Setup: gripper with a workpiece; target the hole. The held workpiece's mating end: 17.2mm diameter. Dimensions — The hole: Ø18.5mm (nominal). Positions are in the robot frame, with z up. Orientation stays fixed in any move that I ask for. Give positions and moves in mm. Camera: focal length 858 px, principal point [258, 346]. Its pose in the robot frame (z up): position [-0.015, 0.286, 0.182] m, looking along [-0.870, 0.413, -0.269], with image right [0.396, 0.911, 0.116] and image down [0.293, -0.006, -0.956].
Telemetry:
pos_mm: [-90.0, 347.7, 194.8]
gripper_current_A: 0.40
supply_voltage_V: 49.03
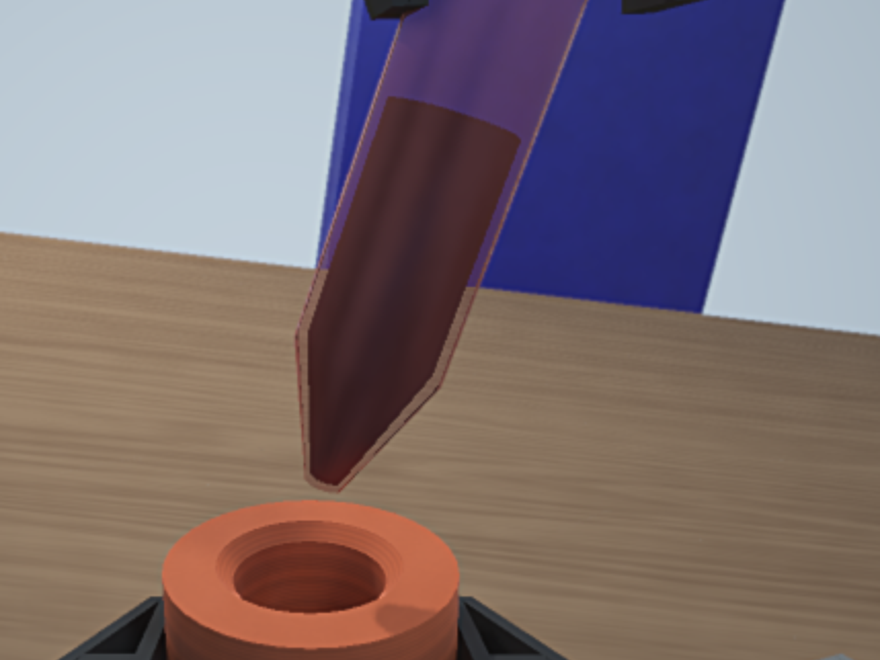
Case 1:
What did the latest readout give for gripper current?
0.40 A
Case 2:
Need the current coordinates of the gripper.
[-90.0, 347.7, 194.8]
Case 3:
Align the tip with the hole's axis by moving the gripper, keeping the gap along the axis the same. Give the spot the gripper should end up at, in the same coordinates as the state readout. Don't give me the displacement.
[-92.7, 347.2, 194.5]
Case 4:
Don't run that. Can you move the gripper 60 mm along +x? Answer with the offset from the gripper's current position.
[60.0, 0.0, 0.0]
